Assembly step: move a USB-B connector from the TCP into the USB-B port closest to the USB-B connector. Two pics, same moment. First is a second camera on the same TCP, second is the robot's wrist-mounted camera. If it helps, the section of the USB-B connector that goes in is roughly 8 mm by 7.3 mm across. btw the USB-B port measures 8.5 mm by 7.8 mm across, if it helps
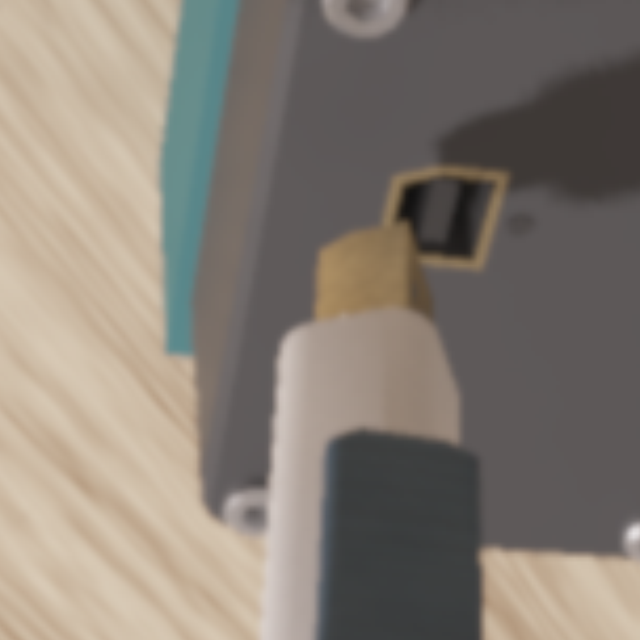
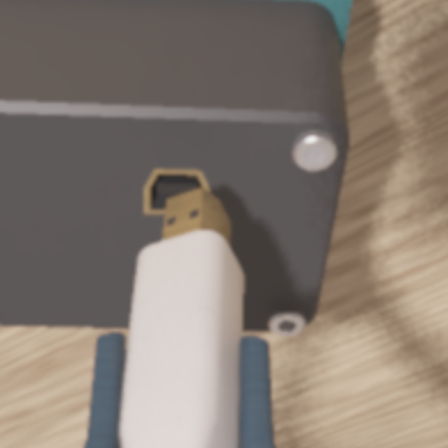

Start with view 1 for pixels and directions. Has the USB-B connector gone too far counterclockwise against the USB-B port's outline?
Yes
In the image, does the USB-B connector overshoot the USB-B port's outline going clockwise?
No.
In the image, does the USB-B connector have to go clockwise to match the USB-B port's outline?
Yes.
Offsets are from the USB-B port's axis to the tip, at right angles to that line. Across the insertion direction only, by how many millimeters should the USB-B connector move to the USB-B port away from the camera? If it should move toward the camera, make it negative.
+5 mm
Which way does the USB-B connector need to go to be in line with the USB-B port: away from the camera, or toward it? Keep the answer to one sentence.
It needs to go away from the camera.
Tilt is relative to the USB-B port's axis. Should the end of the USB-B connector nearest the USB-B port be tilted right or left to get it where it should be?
left
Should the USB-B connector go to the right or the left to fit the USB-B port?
It should go to the right.
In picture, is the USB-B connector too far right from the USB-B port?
No
